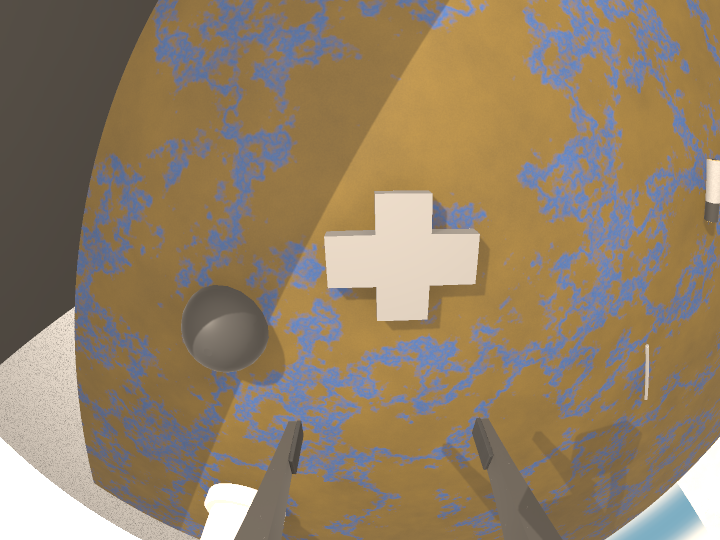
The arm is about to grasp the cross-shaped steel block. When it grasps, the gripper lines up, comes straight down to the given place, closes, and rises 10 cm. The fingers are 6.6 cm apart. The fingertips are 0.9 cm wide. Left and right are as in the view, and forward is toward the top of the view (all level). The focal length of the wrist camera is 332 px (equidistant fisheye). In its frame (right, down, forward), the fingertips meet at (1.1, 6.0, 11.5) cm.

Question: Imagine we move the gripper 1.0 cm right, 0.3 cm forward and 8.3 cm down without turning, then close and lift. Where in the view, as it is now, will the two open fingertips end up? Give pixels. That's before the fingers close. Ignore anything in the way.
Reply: (342, 317) and (453, 316)

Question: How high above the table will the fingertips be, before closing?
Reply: 0.6 cm

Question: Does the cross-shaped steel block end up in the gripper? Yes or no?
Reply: Yes

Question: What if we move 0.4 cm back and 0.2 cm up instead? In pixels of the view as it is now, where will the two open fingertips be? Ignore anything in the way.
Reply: (303, 438) and (472, 436)

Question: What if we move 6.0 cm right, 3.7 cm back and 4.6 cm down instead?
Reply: (429, 410) and (534, 401)

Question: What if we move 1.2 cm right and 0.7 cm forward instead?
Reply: (334, 417) and (506, 410)

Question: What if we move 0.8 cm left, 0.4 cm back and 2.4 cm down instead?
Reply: (293, 392) and (441, 393)

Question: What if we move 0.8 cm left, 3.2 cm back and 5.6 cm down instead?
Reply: (309, 392) and (425, 392)

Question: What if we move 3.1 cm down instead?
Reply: (313, 377) and (456, 376)

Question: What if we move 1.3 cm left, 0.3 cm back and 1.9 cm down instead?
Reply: (280, 398) and (433, 400)

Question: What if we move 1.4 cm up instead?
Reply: (297, 455) and (482, 451)
